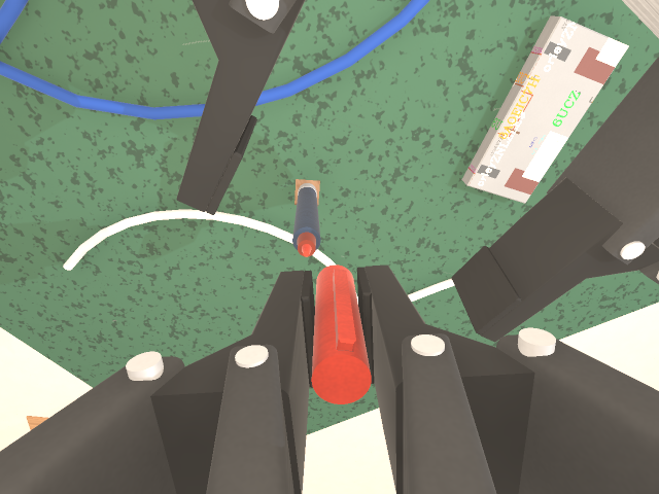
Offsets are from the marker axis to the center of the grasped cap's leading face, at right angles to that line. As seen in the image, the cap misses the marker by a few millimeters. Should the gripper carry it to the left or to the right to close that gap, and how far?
To the left, 8 mm
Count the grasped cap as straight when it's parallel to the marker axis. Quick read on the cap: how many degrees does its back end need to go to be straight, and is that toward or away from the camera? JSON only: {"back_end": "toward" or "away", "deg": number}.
{"back_end": "away", "deg": 1.8}
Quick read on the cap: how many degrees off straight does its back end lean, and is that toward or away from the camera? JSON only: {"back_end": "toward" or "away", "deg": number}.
{"back_end": "toward", "deg": 1.8}
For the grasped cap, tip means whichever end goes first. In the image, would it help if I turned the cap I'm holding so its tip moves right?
No
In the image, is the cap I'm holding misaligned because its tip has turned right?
Yes
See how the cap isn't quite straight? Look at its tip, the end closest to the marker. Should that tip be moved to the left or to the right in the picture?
Left
